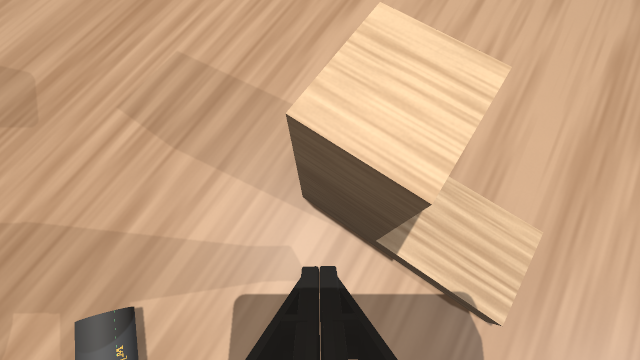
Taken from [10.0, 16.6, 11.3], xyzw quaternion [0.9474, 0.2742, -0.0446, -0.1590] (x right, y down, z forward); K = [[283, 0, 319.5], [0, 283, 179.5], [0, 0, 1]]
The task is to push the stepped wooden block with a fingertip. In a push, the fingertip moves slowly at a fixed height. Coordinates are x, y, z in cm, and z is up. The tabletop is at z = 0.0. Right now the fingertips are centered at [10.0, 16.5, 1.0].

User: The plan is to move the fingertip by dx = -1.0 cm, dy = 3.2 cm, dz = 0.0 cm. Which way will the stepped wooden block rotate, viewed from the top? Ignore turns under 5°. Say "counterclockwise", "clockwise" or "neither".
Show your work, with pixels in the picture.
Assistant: The push goes from [319, 279] to [341, 189].
In the picture, it goes mostly up.
The center of mass is at [391, 170]. Projected to the push's height, it's at [380, 186].
The push's line passes left of the center of mass.
Pushing up, left of the center of mass, turns it clockwise.
Answer: clockwise

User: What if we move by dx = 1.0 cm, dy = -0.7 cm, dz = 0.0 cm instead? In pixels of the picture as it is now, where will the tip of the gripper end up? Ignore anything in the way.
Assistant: [333, 317]

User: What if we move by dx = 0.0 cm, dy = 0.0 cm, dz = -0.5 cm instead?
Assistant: [319, 279]
